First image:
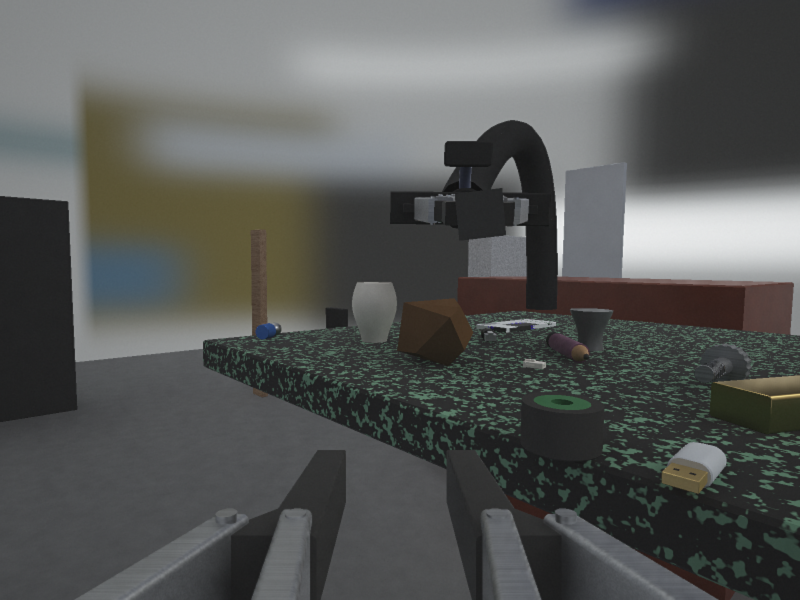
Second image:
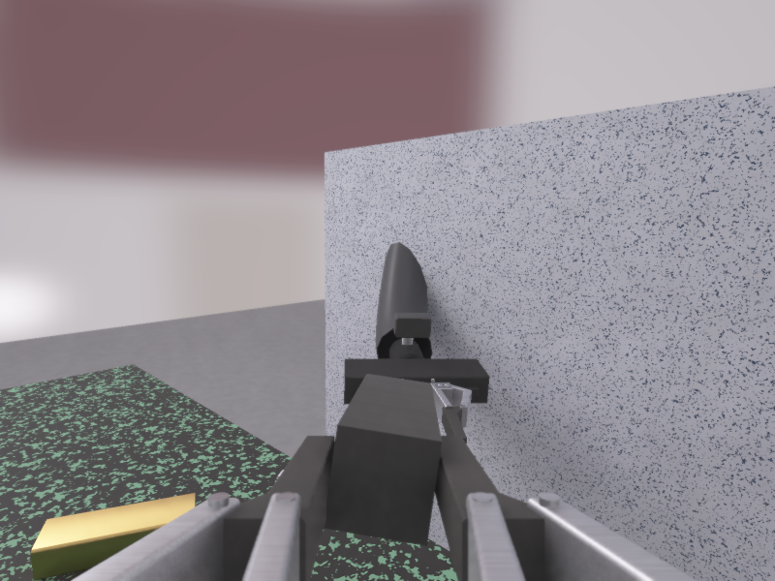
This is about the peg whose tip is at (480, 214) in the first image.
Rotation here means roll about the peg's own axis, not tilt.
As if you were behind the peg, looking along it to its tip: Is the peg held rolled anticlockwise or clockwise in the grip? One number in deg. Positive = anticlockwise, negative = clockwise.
-8

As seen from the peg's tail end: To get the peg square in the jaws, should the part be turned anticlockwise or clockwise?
Anticlockwise

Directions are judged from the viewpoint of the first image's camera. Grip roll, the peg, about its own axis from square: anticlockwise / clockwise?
Anticlockwise

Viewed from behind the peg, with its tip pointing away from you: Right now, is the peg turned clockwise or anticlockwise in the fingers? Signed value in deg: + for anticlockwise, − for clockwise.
-8
